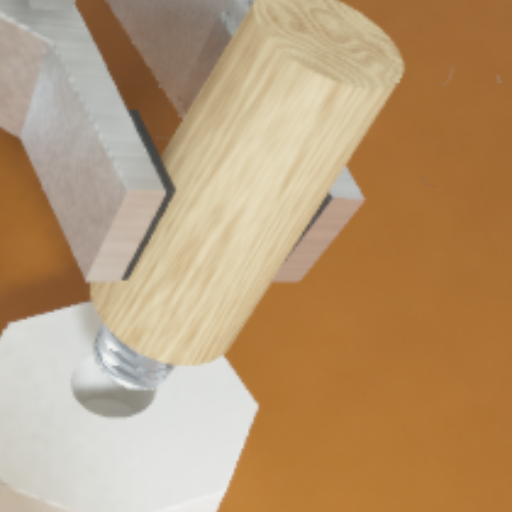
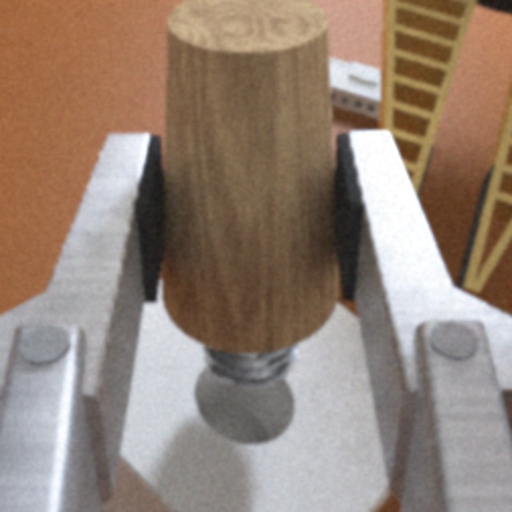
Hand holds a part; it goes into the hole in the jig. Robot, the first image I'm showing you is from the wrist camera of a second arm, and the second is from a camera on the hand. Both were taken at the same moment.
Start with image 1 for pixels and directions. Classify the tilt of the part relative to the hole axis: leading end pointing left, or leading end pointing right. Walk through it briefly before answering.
Leading end at (129, 359)
50 mm back along its center line: (281, 113)
If it were straight, that would be at (188, 98)
The difference has a component of 96.0 px right
At about 7.66 px/mm, that's 96.0 / 7.66 = 12.5 mm
Its top leans asin(12.5 / 50) = 14° that way, so its leading end points left
So: Left

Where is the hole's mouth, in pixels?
(113, 384)

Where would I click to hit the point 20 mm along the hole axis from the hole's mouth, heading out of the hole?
(129, 310)

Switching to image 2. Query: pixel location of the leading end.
(250, 353)

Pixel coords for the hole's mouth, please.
(245, 397)

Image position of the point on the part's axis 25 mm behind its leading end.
(249, 235)

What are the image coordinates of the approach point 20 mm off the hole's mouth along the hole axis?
(274, 321)

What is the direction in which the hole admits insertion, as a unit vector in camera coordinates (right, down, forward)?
[-0.24, 0.79, 0.56]

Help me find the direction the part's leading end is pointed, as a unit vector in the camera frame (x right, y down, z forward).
[0.00, 0.86, 0.51]

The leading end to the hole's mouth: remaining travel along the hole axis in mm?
9.0 mm

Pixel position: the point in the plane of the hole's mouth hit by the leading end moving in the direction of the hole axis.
(238, 386)

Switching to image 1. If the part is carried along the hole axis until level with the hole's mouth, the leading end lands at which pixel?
(122, 390)

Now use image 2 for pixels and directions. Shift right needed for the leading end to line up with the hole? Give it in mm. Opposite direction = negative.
1.7

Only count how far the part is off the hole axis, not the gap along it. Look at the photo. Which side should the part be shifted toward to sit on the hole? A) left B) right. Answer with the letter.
B

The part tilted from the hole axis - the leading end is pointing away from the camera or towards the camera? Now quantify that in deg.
1° towards

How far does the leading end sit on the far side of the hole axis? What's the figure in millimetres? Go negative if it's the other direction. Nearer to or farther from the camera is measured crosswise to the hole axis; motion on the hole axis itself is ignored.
1.6
